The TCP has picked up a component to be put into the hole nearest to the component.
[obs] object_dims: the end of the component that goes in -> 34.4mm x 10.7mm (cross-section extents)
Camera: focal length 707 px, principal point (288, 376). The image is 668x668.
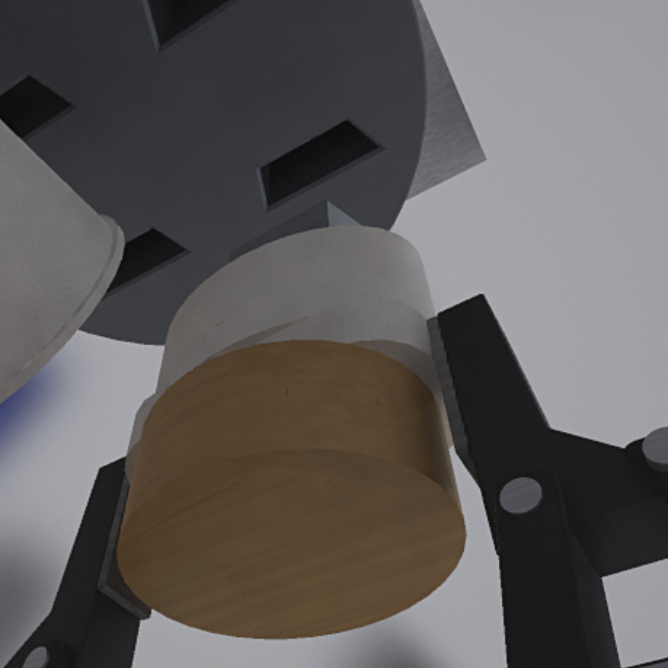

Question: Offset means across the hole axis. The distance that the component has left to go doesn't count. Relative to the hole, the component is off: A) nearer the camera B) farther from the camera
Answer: B
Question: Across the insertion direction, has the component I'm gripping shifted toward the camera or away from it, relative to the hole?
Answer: It has shifted away from the camera.
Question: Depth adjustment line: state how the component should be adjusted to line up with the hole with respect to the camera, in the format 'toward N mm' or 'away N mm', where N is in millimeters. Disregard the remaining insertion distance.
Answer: toward 3.2 mm
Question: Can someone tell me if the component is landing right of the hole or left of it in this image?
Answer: It's landing left of it.
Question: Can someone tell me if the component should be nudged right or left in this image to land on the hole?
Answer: It should be nudged right.
